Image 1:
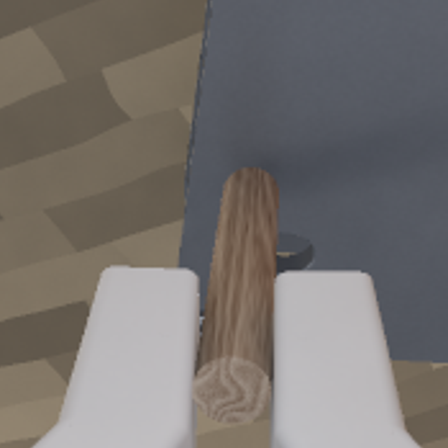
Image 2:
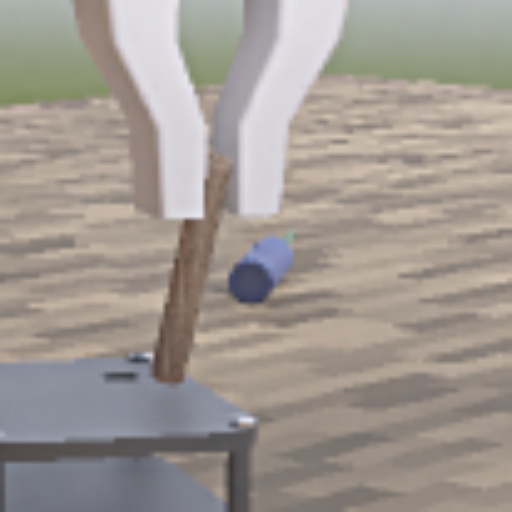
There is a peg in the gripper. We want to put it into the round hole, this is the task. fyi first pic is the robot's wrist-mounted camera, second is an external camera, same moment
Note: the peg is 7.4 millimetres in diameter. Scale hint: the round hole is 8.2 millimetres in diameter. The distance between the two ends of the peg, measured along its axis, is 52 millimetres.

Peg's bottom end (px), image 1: (251, 193)
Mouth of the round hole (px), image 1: (285, 255)
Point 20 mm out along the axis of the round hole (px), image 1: (286, 362)
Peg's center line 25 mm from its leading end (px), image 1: (243, 271)
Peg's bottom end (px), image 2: (167, 375)
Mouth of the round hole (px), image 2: (119, 376)
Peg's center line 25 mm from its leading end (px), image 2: (189, 274)
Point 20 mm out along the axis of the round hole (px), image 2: (120, 286)
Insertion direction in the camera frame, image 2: [-0.02, 0.97, 0.23]
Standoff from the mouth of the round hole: 3 mm
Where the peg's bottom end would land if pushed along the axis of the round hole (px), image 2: (167, 387)
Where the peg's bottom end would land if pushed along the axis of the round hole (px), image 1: (251, 180)
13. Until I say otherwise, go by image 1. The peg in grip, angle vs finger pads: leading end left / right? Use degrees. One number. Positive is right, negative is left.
2
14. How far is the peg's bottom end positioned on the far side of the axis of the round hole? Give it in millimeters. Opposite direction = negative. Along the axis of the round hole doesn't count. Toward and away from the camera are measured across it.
-14
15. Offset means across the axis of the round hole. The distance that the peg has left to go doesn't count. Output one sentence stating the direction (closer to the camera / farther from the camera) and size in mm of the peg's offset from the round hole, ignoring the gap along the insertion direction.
The peg is 14 mm closer to the camera.
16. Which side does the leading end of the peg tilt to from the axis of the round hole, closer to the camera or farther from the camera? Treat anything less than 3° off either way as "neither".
Farther
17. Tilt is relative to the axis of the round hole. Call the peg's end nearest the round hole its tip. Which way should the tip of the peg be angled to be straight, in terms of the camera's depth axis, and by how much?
Toward the camera, 21°
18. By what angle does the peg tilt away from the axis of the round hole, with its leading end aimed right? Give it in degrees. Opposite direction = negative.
1
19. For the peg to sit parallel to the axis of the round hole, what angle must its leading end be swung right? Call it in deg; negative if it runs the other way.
-1
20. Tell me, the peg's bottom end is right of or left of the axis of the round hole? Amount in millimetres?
5 mm left
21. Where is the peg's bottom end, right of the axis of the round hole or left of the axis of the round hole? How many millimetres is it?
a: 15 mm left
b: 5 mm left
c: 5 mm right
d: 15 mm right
b
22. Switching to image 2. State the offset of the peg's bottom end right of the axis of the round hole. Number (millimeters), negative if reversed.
10
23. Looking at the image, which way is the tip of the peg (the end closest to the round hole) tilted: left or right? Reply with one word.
left
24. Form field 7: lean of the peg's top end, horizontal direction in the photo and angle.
Right, 10°
